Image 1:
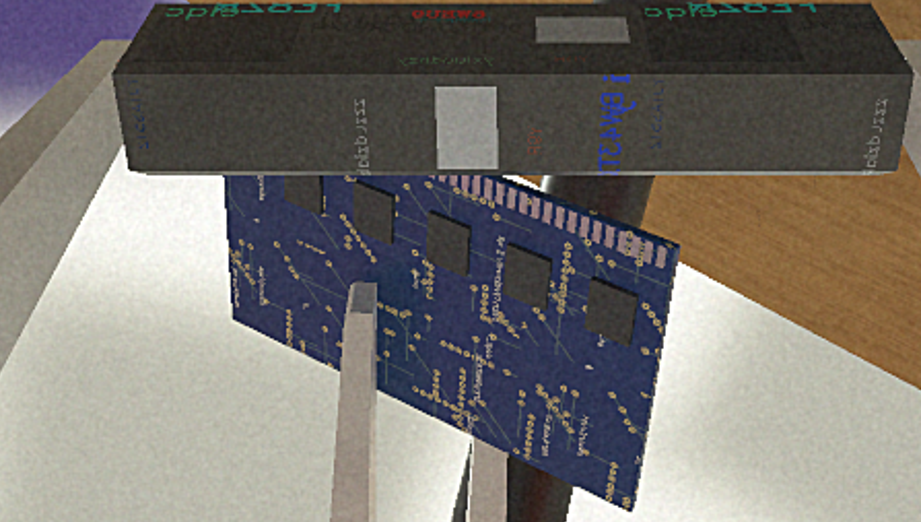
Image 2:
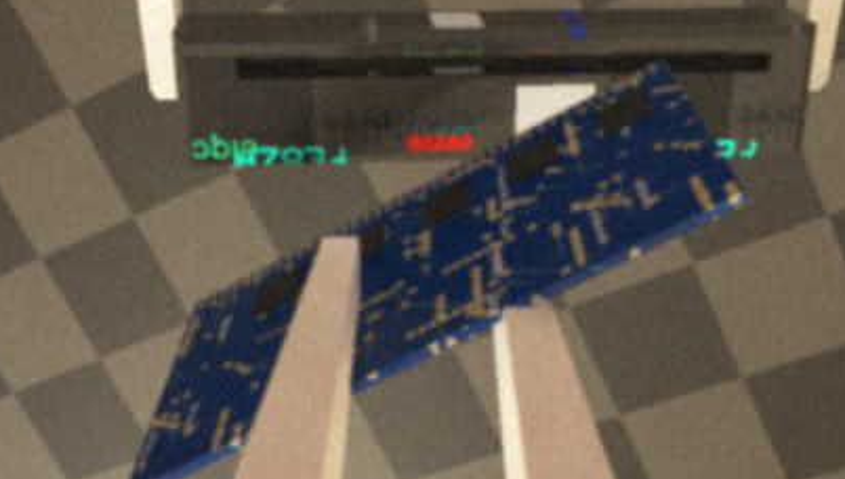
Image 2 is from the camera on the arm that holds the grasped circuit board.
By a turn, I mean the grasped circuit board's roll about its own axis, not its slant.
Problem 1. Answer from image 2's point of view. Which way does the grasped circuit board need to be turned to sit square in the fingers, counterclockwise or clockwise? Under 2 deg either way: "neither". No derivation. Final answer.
clockwise
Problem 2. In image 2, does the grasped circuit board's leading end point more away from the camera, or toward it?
away
